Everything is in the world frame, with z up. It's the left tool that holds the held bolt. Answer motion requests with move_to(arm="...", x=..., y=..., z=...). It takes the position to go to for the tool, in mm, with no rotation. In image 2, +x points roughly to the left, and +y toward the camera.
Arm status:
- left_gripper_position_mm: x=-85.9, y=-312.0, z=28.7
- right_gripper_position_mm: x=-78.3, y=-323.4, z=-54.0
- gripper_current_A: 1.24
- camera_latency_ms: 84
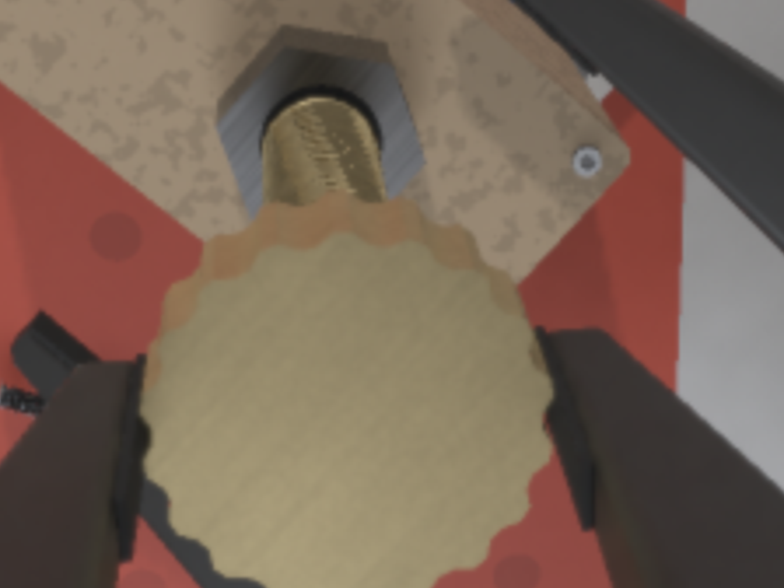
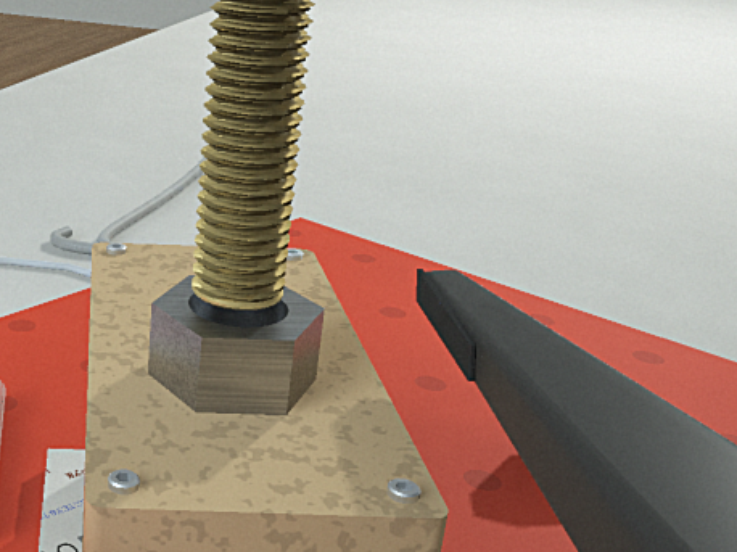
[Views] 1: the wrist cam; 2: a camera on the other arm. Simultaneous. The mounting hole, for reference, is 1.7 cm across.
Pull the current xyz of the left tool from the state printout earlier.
x=-85.9, y=-312.0, z=28.7
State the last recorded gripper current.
1.24 A
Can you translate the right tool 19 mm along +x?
move_to(arm="right", x=-59.3, y=-323.4, z=-54.0)
